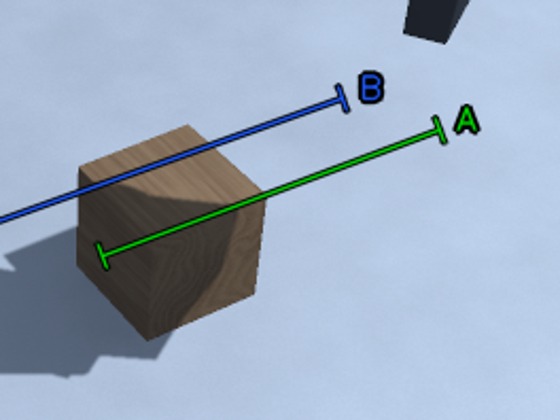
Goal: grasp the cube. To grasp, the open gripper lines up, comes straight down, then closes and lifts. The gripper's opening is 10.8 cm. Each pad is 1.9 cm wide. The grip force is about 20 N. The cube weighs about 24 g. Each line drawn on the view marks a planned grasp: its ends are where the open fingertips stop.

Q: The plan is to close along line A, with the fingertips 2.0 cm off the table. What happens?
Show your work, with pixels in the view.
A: Open fingertips: (102, 256) and (439, 130)
Way in: clear.
The fingers overlap it by 1.5 cm from their tips.
Width at the pads: 3.4 cm
Once gripped, the pads press on it head-on.
Weight: about 24 g
Center of mass: (167, 231), 0.2 cm horizontally from the middle of where it's gripped
The pads can hold that.
Answer: It's held firmly, and lifts cleanly.
